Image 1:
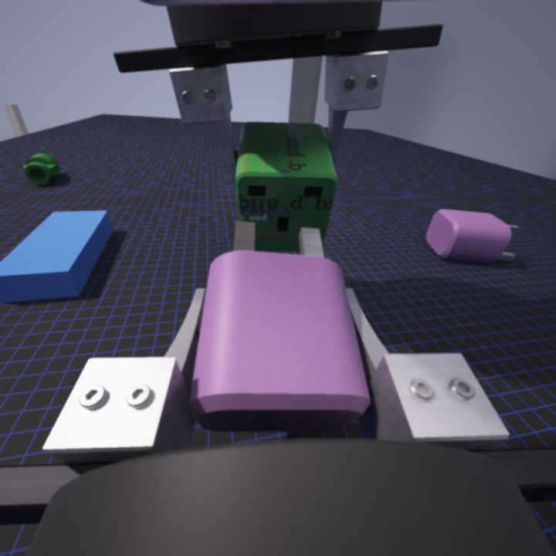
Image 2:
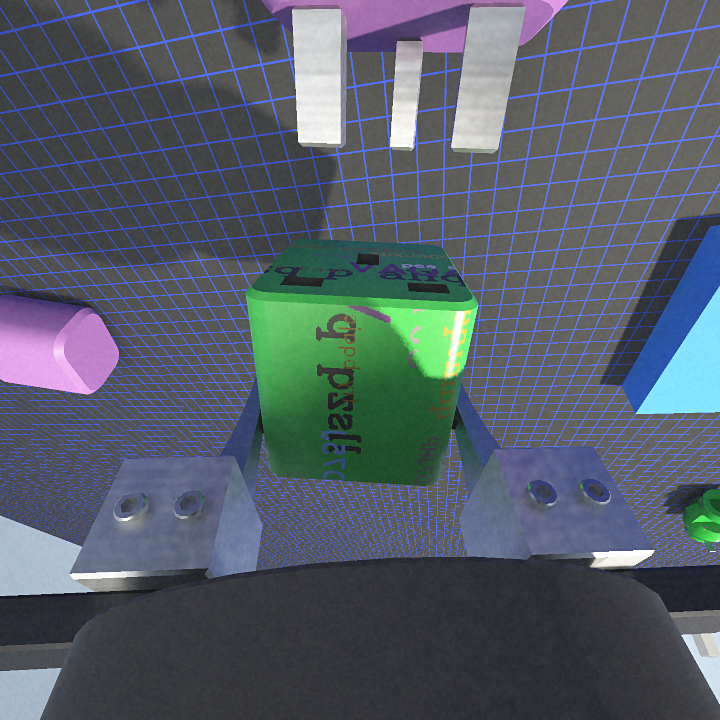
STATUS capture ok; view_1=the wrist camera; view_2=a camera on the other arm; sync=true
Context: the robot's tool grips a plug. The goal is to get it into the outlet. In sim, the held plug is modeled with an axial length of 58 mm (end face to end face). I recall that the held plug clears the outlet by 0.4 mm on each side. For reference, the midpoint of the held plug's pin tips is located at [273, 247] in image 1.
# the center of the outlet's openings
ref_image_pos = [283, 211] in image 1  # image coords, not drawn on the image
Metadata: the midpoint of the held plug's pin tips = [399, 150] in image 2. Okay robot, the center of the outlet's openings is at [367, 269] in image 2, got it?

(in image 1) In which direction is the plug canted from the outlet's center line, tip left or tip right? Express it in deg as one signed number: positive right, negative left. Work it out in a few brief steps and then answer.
Tip at [273, 247]
50 mm back along its center line: [277, 387]
If it were straight, that would be at [276, 387]
The difference has a component of 0.9 px right
At about 3.83 px/mm, that's 0.9 / 3.83 = 0.2 mm
Its tail end leans asin(0.2 / 50) = 0° that way
So: 0
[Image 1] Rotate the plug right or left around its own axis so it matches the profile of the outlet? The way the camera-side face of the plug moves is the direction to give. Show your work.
Across its tip, its midline runs from [234, 244] to [310, 250]
Matched to the outlet, that would run from [235, 247] to [311, 247]
So it's rolled about 7° right
So: left
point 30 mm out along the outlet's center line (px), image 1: [287, 266]
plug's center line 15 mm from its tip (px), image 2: [408, 33]
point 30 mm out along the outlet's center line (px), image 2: [375, 78]
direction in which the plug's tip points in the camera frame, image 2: [-0.03, 0.86, 0.51]
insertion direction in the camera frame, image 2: [-0.04, 0.86, 0.51]
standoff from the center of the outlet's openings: 20.5 mm
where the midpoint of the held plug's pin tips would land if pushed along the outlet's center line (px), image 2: [390, 269]
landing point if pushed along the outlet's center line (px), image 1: [272, 211]
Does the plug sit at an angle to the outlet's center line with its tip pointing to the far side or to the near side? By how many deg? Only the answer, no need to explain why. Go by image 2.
0 degrees
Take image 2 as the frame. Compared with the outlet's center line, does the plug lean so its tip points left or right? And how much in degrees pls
0 degrees
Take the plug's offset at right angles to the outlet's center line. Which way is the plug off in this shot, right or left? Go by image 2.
It's off to the right.
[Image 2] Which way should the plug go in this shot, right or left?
It should go left.
